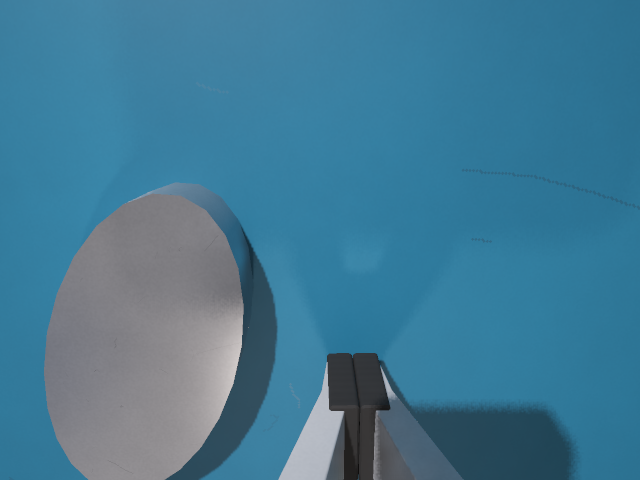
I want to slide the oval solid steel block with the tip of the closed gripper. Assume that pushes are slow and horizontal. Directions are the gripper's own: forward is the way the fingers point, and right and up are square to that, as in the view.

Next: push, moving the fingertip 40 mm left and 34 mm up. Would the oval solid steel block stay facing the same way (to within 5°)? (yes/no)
no
